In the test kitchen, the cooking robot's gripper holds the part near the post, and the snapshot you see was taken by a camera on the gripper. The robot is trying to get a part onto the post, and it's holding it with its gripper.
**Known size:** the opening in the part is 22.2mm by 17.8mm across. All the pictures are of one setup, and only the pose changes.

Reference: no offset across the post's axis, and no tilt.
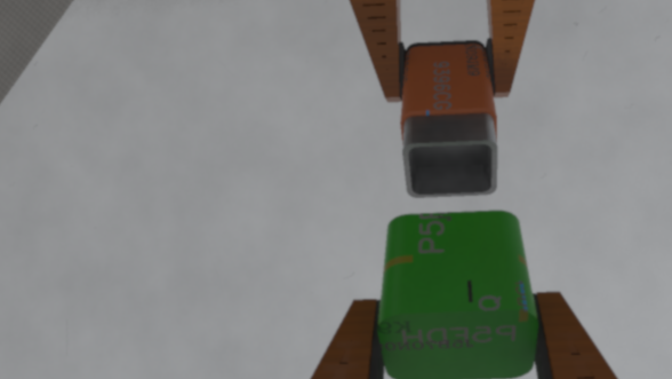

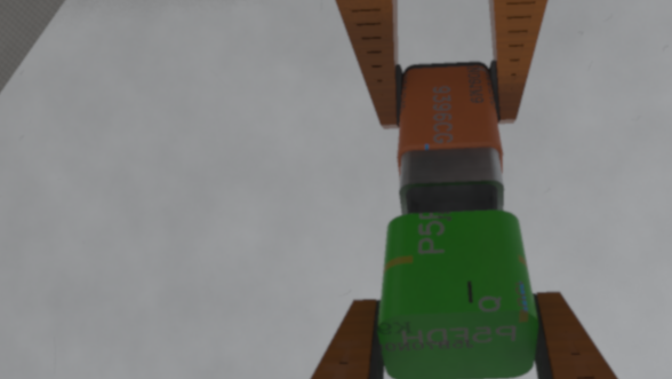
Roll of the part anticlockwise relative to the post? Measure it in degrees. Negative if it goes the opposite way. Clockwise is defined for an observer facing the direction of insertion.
0.0
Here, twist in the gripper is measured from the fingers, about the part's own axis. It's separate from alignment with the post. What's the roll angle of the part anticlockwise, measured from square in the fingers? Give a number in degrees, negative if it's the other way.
0.0
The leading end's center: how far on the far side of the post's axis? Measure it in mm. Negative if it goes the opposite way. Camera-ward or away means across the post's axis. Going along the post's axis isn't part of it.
0.1
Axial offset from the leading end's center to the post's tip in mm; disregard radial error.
9.2 mm

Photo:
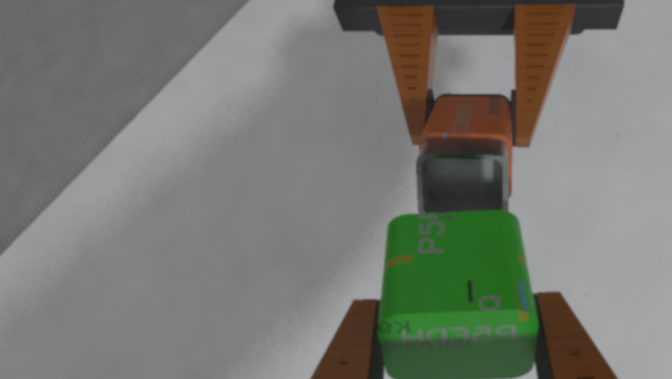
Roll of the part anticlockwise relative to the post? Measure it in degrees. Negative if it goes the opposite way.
0.0
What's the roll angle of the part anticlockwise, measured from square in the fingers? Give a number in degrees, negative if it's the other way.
0.0
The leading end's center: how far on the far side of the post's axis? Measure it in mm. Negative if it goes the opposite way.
1.9
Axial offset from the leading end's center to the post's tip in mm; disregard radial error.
21.0 mm

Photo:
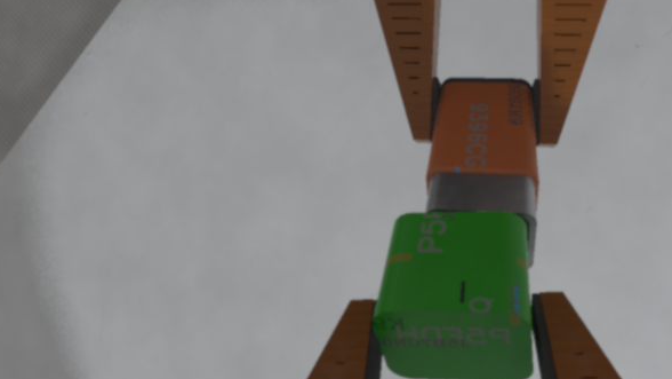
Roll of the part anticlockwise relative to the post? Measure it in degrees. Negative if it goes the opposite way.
4.7
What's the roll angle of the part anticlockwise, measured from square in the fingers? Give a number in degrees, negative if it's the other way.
4.7
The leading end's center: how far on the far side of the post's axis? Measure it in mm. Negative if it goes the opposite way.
0.3
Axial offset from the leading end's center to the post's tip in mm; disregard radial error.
1.6 mm

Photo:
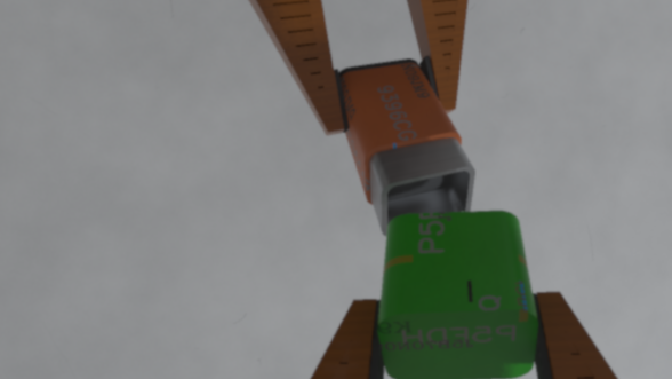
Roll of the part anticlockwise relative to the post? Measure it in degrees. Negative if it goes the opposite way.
5.5
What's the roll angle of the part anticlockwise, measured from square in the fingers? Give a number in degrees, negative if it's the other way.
0.0
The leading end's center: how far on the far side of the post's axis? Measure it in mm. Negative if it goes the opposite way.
-3.2
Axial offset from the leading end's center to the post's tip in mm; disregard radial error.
15.4 mm

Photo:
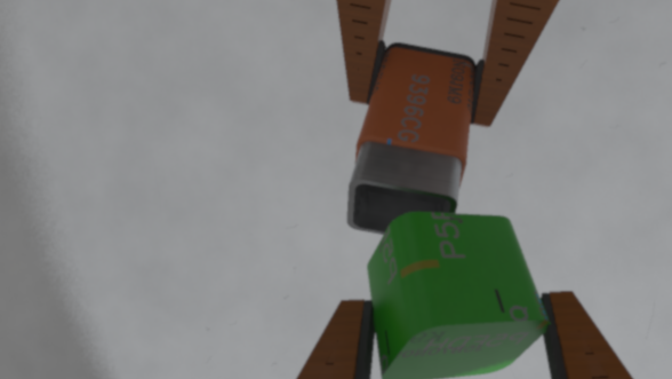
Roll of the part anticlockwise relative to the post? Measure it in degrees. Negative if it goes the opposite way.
-14.3
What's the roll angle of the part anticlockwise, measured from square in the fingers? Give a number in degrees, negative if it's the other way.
-25.6
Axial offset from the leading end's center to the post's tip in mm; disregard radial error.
5.8 mm

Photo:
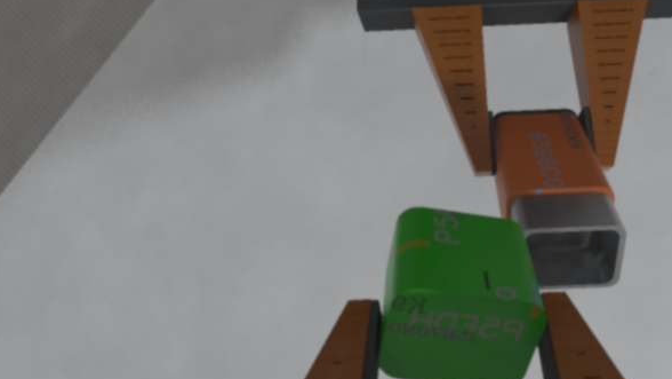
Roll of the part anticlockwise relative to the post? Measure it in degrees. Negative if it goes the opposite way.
-14.2
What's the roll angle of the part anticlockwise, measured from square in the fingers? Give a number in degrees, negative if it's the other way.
-14.2
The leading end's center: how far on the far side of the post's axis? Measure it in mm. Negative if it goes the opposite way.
-7.7
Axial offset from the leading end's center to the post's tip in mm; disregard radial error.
1.2 mm

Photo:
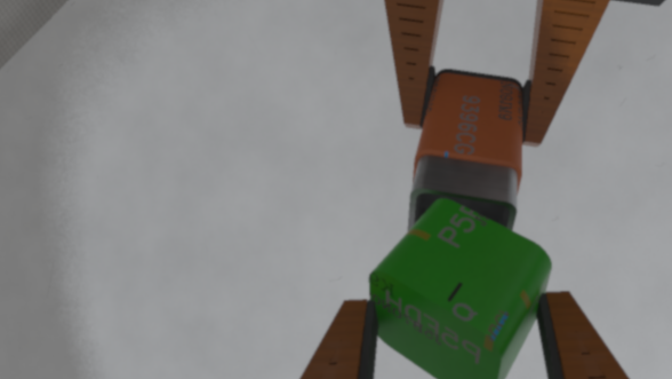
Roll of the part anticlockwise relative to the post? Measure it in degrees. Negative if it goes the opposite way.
2.4
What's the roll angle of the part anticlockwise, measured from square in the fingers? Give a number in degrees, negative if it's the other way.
-6.3
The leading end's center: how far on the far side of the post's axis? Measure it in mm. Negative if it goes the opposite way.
0.2
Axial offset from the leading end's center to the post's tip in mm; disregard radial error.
6.9 mm
